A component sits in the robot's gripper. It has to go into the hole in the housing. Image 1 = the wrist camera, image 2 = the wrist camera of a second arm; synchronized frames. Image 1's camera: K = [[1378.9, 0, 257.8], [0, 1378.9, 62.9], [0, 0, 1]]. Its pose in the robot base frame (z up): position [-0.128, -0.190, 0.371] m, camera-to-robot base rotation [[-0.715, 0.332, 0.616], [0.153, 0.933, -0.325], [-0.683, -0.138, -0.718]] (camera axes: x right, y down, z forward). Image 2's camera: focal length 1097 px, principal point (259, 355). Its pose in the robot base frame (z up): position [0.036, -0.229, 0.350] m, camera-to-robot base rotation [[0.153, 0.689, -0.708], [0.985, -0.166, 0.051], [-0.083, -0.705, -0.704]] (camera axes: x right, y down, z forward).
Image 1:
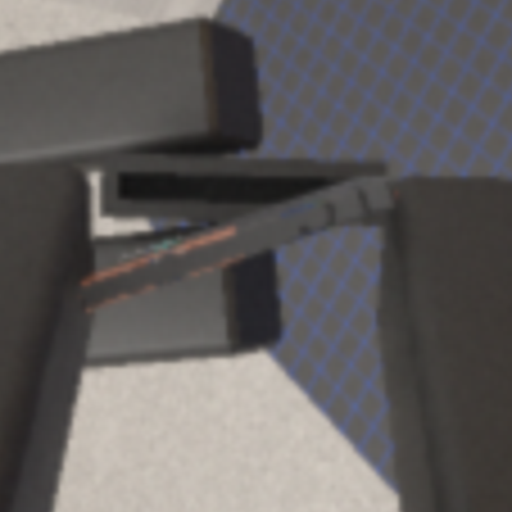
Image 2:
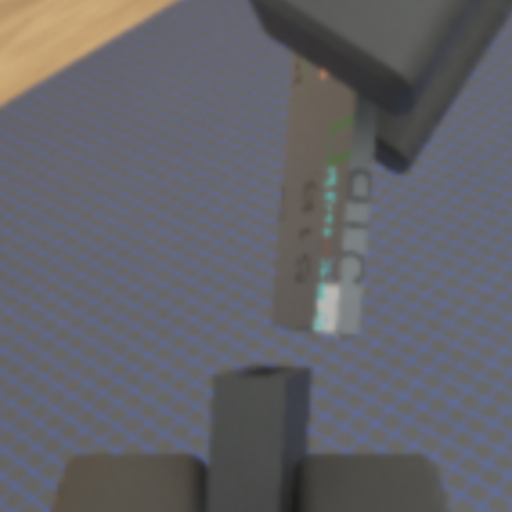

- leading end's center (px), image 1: (241, 228)
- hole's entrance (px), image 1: (243, 189)
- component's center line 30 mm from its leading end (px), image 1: (238, 243)
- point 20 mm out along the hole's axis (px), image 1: (243, 182)
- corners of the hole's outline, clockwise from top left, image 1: (118, 171), (369, 179), (368, 207), (117, 200)
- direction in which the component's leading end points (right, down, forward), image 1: [-0.01, 0.08, 1.00]
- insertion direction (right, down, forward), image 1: [-0.01, 0.12, 0.99]
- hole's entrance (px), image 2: (268, 370)
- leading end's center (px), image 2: (309, 331)
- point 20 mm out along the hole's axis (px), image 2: (278, 165)
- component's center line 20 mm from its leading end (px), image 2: (327, 124)
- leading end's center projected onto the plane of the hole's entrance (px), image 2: (307, 372)
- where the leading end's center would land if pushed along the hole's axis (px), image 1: (241, 228)
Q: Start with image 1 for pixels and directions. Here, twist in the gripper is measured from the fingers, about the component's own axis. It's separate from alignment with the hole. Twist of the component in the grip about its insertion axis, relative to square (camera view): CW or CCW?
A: CCW
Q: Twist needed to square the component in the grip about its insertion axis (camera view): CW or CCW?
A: CW
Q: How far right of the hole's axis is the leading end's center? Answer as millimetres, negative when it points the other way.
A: 0
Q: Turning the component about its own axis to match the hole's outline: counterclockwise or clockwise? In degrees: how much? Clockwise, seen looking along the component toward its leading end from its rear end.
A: clockwise, 20.3°
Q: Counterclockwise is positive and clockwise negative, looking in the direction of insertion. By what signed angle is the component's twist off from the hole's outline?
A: +20.3°
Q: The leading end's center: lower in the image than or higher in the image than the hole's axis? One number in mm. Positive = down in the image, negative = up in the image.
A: +4
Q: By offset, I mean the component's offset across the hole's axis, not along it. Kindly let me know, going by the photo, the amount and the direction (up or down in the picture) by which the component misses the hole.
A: Down, 4 mm
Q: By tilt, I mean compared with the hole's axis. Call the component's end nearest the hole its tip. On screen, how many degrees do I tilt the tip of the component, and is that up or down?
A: 2.0°, down
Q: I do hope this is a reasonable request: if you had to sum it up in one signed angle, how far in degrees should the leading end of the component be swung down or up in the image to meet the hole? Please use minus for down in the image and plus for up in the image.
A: -2.0°
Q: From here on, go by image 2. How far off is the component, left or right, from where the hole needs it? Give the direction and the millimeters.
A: 4 mm right
